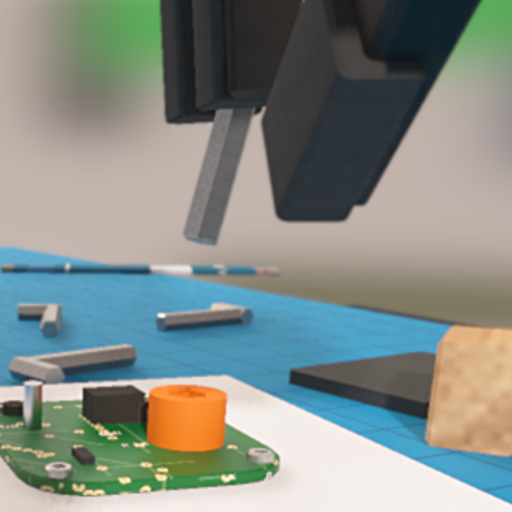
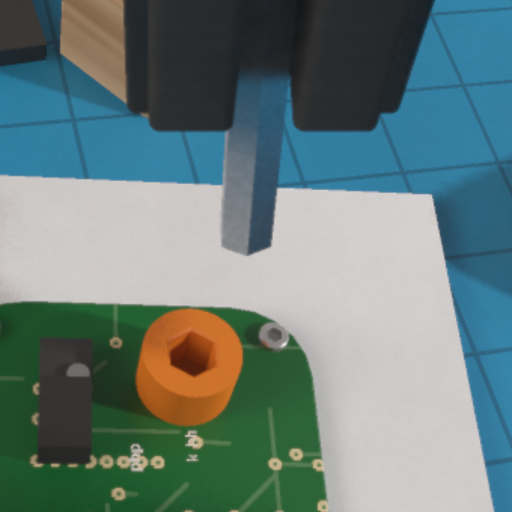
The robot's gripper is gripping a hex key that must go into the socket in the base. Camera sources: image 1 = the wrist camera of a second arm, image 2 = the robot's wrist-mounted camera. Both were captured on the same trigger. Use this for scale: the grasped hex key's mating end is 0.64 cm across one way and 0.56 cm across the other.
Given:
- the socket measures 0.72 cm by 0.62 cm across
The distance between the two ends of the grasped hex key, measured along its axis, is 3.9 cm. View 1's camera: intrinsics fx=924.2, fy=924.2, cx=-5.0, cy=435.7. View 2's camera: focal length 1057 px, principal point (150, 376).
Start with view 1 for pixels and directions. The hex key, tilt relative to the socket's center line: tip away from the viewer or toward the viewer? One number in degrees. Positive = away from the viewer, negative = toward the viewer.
-12
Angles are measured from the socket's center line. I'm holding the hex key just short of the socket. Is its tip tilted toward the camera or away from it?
Toward the camera.
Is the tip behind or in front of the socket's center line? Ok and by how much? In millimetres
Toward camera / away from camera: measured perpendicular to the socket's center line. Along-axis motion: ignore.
In front, 2.1 mm
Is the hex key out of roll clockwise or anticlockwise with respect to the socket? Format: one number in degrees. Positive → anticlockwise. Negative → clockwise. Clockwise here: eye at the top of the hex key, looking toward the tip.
-3
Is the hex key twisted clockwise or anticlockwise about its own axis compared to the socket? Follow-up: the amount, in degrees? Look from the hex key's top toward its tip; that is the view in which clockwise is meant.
Clockwise, 3°
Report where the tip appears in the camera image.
(199, 241)
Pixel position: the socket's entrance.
(188, 392)
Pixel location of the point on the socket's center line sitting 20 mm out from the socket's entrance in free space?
(194, 279)
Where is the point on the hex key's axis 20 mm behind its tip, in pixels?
(232, 122)
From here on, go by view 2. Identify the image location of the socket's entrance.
(192, 352)
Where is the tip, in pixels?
(245, 240)
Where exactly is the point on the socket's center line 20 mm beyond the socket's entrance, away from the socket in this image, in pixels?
(217, 268)
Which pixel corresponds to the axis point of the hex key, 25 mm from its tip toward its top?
(261, 33)
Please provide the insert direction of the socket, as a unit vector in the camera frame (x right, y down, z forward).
[-0.11, 0.47, 0.87]
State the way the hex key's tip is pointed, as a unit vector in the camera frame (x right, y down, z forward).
[0.00, 0.70, 0.72]
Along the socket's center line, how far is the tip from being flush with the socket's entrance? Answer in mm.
26.6 mm
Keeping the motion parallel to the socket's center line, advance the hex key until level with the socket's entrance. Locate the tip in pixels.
(208, 356)
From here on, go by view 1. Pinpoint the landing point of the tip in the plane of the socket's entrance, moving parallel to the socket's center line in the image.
(189, 395)
